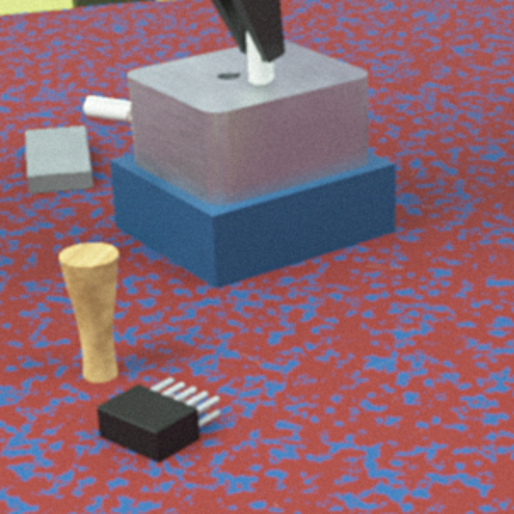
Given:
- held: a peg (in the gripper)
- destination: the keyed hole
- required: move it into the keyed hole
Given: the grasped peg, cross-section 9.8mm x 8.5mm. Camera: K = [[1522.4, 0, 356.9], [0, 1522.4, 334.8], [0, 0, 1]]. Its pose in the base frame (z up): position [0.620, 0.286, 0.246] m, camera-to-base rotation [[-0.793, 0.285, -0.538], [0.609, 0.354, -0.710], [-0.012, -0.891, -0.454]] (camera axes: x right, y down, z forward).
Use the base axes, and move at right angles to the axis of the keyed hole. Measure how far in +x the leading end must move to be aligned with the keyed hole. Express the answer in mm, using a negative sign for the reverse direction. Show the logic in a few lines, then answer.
Move right ≈ -12.4 mm, along [-0.84, 0.54, 0.00]
Move away from the camera ≈ 11.9 mm, along [-0.54, -0.84, 0.00]
x: -12.4 × -0.84 + 11.9 × -0.54 = 4.0 mm
So: 4.0
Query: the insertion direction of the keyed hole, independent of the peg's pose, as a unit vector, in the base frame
[0.00, 0.00, -1.00]
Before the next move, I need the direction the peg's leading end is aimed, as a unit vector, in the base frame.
[-0.01, 0.00, -1.00]
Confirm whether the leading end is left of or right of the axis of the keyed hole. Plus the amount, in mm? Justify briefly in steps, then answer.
Leading end at (260, 81), keyed hole at (228, 76)
Gap along the axis ≈ 1.1 mm
Pushed straight in, it lands at (260, 84)
Its miss has a component of 31.8 px right
Scale that way ≈ 2.58 px/mm
Offset = 31.8 / 2.58 = 12.3 mm
So: 12.3 mm right
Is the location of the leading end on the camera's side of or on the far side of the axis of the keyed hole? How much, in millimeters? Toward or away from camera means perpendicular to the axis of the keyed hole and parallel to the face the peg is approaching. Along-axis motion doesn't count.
11.9 mm to the camera's side
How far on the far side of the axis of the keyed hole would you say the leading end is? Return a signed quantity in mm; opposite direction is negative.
-11.9
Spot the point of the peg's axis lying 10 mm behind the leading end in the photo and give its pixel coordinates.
(259, 56)
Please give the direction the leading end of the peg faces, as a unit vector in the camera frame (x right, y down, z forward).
[0.02, 0.89, 0.46]
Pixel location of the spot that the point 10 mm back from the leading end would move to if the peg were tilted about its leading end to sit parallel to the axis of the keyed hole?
(259, 56)
